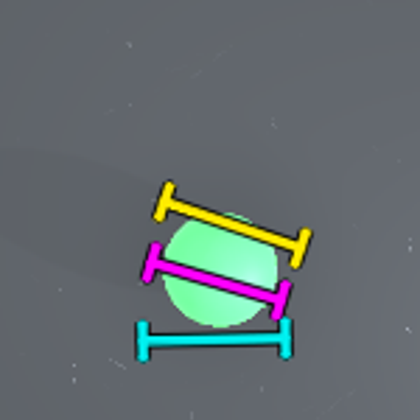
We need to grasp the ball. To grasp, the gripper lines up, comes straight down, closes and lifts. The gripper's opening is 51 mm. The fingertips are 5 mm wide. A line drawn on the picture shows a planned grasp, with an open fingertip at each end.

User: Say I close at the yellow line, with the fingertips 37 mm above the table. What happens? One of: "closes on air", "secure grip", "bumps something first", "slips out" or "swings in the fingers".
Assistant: closes on air
